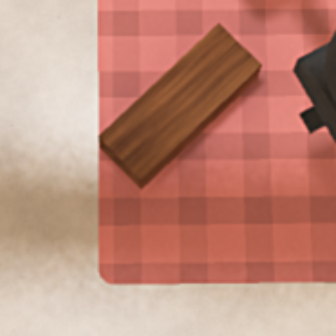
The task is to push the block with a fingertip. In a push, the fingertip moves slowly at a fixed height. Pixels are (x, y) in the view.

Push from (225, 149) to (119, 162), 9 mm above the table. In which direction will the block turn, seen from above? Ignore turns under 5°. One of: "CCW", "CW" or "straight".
CW
